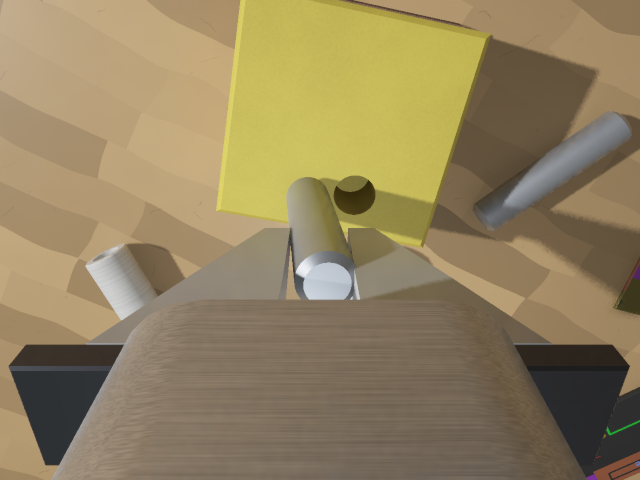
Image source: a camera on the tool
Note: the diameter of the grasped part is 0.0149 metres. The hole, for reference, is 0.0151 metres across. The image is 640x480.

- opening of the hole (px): [354, 195]
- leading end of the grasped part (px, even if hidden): [307, 196]
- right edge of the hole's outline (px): [375, 194]
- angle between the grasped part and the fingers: 7°
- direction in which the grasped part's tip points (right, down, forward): [-0.09, -0.37, 0.92]
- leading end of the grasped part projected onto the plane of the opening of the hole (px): [307, 192]
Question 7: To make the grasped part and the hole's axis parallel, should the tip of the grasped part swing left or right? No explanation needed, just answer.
right
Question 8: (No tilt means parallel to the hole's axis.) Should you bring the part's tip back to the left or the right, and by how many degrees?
The right, 5°
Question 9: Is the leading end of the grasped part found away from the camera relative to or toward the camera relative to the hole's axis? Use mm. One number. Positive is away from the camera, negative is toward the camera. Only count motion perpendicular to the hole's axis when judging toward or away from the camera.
-2.1
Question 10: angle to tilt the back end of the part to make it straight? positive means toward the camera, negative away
-3°
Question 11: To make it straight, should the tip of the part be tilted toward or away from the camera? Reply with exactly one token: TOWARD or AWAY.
TOWARD
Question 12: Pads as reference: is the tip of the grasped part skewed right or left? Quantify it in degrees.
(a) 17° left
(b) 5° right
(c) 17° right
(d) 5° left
d
